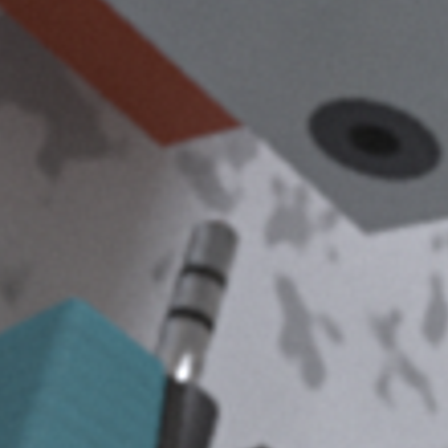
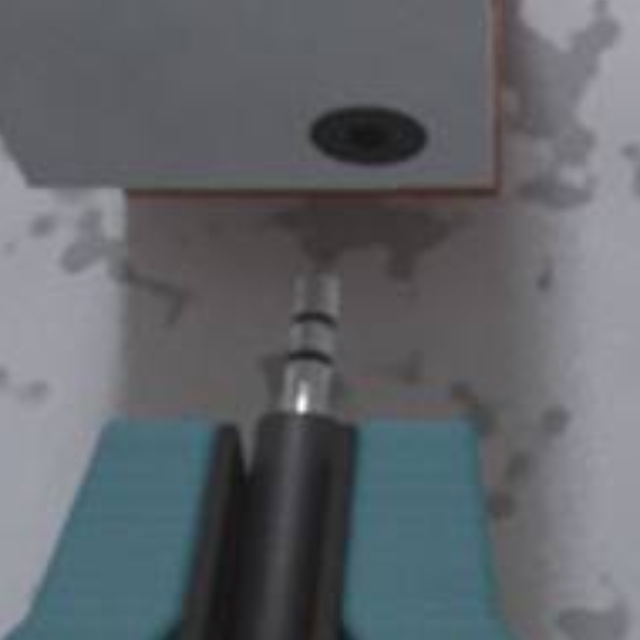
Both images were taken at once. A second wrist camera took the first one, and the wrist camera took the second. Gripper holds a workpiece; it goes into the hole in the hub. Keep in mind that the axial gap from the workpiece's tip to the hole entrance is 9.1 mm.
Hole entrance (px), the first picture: [374, 140]
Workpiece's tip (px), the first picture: [218, 229]
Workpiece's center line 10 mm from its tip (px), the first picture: [181, 349]
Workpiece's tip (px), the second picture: [319, 277]
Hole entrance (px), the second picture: [368, 136]
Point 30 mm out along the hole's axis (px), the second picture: [346, 491]
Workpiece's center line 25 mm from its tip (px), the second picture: [285, 568]
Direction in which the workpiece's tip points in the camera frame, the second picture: [0.03, -0.77, 0.64]
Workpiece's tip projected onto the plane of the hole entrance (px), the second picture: [326, 183]
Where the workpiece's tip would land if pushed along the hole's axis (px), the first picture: [255, 126]
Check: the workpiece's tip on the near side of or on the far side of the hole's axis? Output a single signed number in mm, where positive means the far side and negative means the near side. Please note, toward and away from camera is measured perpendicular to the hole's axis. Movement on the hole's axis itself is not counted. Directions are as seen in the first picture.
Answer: 3.4
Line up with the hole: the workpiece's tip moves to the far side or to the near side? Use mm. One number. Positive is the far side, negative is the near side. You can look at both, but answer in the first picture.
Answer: -3.4
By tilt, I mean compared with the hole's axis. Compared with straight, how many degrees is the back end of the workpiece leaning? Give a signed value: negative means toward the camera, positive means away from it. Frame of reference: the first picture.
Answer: -5°
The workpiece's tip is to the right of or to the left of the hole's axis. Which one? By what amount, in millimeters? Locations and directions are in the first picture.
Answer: Left, 8.6 mm
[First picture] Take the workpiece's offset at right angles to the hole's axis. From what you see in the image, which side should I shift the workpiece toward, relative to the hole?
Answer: The right
